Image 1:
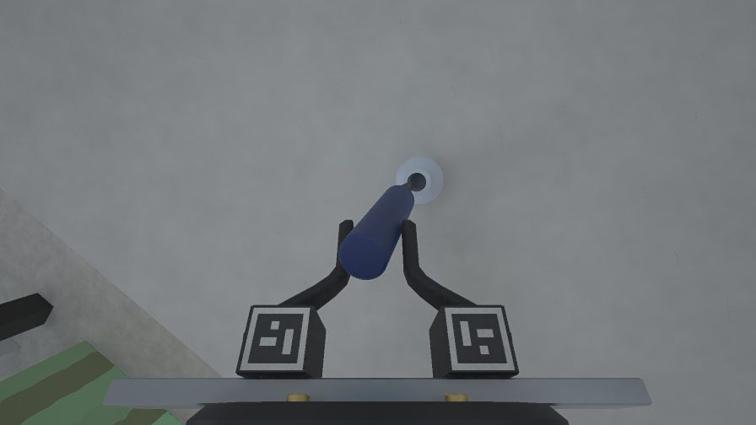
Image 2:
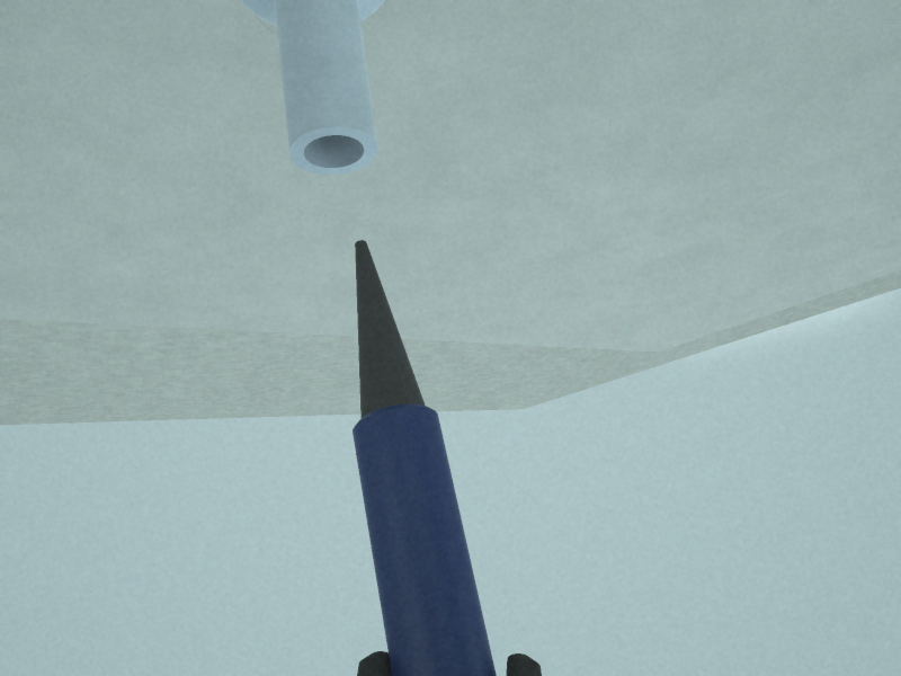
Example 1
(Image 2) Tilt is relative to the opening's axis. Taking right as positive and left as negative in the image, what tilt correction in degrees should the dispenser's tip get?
3°
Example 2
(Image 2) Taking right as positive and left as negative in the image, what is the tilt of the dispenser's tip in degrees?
-3°
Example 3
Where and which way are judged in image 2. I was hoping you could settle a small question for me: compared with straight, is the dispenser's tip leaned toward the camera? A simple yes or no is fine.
No
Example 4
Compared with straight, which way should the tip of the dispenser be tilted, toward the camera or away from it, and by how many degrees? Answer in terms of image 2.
Toward the camera, 11°
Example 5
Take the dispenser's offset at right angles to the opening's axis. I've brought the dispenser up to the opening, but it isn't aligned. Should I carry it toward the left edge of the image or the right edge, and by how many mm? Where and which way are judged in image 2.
The left edge, 3.1 mm
